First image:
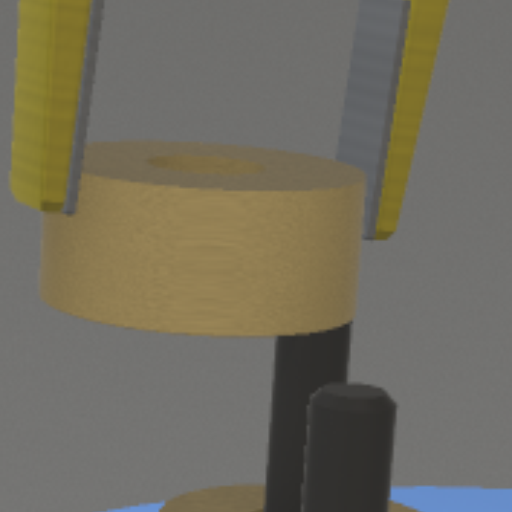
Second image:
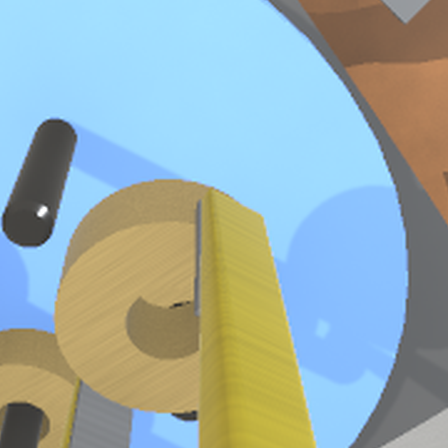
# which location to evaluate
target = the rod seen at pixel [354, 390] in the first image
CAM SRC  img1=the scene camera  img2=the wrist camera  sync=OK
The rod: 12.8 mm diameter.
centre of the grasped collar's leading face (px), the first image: [197, 303]
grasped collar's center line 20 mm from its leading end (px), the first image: [205, 173]
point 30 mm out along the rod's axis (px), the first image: [369, 184]
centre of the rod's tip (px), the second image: [26, 227]
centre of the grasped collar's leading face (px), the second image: [169, 274]
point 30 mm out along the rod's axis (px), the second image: [5, 293]
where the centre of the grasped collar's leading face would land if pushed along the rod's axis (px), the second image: [168, 260]
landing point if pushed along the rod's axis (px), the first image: [195, 342]

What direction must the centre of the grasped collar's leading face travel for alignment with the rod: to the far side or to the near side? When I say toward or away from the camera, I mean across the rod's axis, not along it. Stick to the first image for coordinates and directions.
near side

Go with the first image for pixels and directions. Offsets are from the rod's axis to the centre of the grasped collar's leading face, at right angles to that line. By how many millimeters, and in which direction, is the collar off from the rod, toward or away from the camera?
25.0 mm away from the camera

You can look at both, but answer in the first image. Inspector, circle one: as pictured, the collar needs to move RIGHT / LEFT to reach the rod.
Right

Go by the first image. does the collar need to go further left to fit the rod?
no

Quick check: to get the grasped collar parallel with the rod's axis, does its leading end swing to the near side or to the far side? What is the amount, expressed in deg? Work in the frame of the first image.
0°

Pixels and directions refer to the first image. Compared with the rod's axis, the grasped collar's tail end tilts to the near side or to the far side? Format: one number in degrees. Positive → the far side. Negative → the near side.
0

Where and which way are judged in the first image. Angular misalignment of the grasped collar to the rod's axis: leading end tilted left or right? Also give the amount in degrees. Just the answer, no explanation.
0°
